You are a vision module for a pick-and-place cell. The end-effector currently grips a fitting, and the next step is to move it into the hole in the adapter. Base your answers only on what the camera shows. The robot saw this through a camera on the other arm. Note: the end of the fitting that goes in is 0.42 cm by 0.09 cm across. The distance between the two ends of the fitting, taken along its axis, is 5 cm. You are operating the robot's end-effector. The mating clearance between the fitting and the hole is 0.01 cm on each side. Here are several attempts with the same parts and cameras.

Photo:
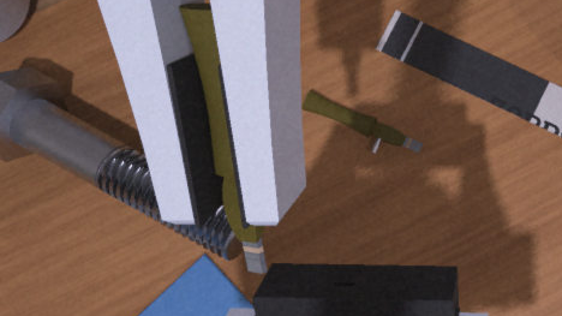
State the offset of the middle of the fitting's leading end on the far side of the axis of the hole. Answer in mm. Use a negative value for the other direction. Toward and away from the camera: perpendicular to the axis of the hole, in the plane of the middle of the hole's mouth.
6.5
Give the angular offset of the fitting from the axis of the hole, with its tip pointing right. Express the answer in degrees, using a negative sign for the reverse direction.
0

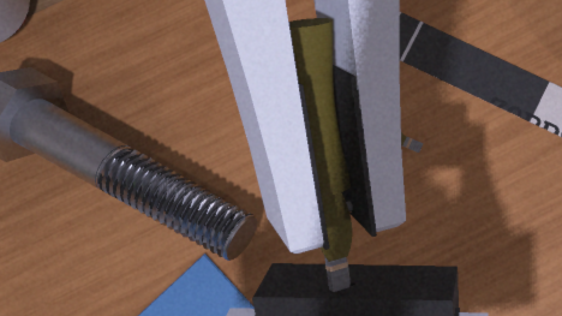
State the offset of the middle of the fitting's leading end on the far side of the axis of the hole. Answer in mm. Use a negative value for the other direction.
-2.0
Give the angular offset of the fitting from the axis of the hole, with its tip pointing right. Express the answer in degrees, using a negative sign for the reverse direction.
0

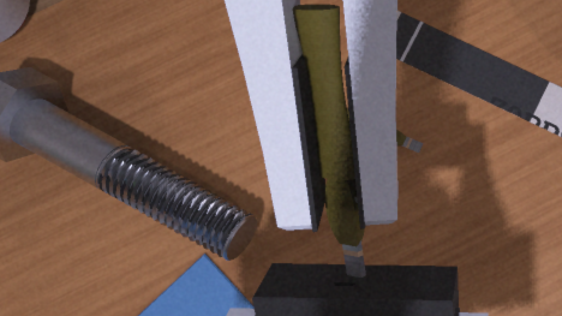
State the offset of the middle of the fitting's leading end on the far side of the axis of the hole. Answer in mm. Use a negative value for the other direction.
-0.6
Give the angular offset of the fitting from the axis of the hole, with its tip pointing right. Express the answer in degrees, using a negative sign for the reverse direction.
2

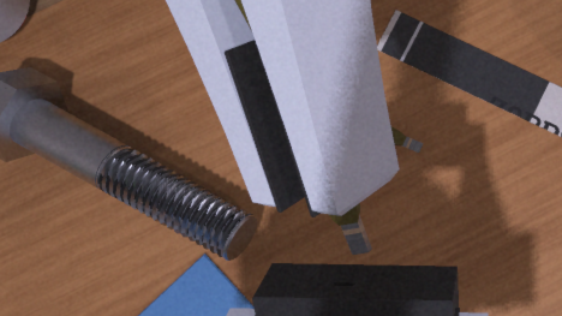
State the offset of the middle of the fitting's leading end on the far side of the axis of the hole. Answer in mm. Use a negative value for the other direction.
-1.2
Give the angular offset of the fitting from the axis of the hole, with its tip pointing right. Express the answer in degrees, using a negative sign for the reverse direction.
12

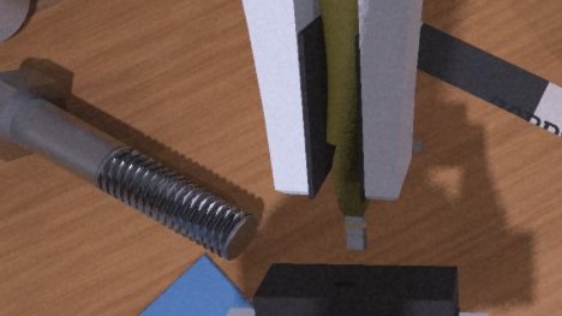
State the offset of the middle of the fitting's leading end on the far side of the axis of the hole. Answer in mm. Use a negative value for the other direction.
0.1
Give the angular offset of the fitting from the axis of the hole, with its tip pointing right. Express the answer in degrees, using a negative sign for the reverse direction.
-3

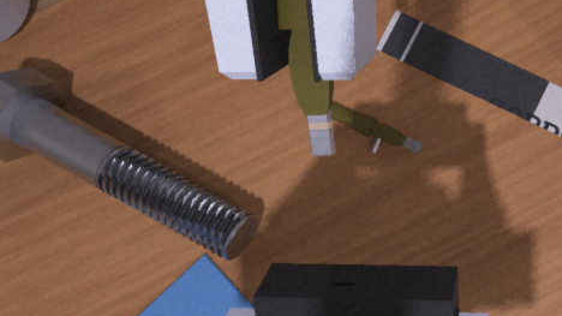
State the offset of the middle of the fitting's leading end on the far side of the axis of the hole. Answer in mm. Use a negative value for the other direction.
-2.4
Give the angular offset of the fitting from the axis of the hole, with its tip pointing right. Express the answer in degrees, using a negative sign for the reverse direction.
0

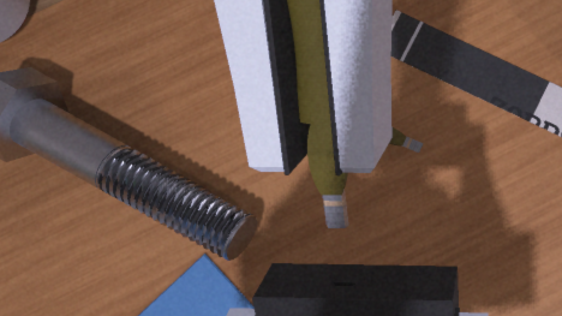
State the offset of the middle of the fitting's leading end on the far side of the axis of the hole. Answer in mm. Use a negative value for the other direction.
0.0
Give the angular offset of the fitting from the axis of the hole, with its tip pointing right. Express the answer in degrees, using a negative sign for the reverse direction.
0

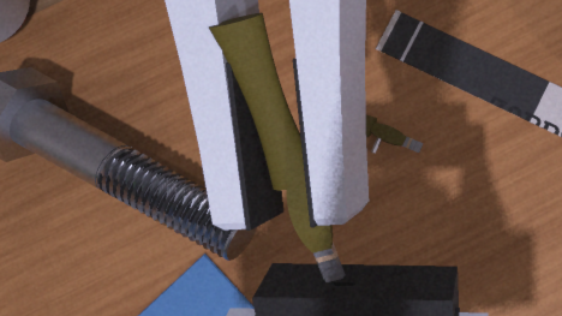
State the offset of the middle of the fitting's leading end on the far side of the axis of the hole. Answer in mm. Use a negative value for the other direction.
-0.2
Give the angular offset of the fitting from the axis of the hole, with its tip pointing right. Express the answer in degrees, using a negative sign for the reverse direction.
11
